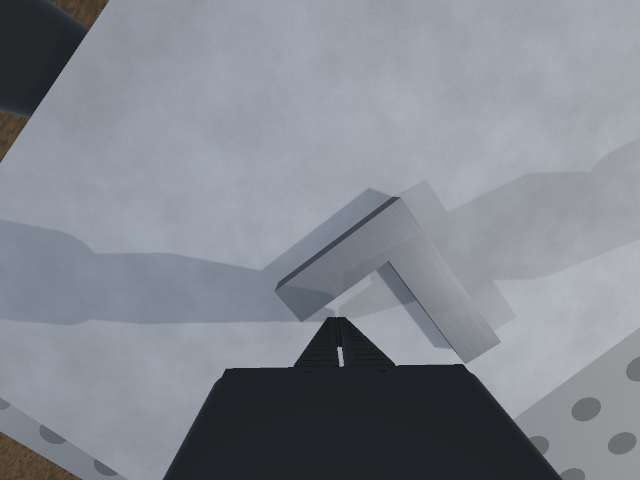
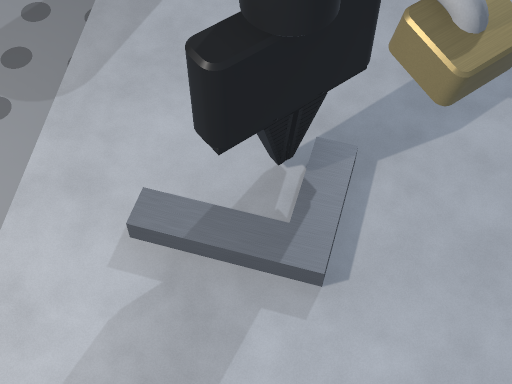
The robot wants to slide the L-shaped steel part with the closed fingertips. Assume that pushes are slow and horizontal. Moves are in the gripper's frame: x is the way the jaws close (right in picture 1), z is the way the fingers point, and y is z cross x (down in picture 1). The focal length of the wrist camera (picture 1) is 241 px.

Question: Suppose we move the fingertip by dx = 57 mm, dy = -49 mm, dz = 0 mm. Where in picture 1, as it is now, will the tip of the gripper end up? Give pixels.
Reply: (422, 252)

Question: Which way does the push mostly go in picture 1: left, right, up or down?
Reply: right

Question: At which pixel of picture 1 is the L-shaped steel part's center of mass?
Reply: (393, 278)

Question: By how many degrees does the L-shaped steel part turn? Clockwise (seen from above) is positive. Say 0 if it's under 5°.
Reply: 0

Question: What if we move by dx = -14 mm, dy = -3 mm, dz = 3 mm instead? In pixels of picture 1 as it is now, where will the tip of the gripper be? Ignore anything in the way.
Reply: (316, 316)
